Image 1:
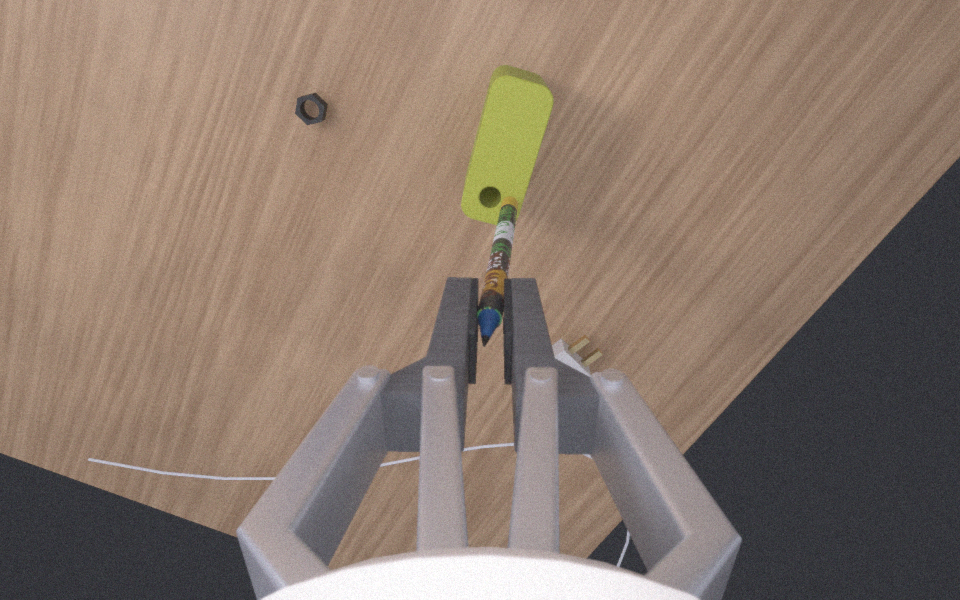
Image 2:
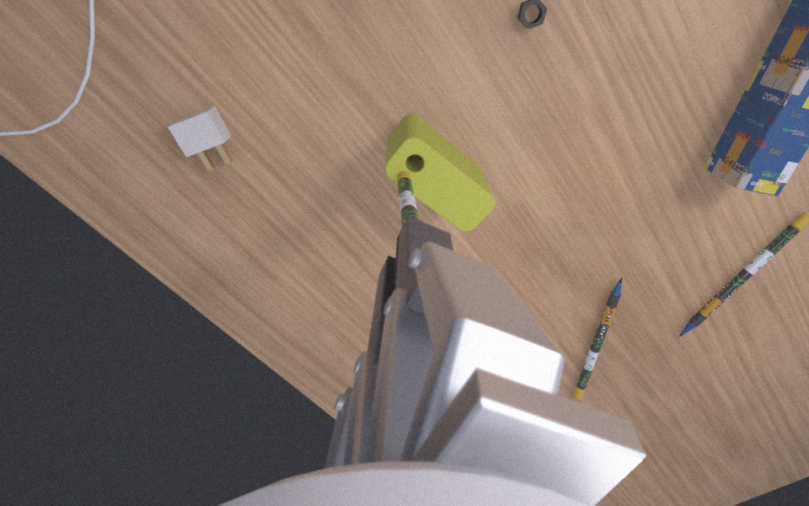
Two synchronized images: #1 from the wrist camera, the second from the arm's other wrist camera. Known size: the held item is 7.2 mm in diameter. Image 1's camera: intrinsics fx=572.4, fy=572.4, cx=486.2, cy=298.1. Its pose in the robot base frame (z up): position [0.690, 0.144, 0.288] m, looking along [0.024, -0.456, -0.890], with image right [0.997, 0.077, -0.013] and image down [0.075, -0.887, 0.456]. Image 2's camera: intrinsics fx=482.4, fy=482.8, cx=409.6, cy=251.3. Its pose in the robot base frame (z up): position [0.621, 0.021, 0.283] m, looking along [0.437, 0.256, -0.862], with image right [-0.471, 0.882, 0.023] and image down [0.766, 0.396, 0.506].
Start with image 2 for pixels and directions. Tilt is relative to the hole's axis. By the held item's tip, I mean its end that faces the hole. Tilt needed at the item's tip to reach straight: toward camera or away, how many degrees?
Toward, 4°

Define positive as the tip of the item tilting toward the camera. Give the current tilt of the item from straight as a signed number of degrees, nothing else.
-4

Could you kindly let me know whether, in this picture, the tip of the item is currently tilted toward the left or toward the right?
The tip is tilted toward the left.

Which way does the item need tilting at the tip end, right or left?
Right

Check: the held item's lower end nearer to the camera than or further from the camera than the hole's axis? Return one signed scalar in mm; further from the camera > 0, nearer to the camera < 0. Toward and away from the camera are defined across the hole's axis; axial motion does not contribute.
+6.6
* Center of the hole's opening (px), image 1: (490, 197)
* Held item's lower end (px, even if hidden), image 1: (510, 203)
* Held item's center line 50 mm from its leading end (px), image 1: (502, 246)
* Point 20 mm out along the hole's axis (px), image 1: (489, 212)
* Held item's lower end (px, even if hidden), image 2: (403, 176)
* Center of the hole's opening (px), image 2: (414, 163)
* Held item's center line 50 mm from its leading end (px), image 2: (408, 212)
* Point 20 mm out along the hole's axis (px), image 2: (416, 178)
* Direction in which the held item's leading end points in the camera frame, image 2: [-0.06, -0.44, 0.90]
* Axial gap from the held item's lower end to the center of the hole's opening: 0.4 mm
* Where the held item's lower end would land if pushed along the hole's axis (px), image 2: (403, 176)
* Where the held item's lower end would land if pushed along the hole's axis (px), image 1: (510, 203)
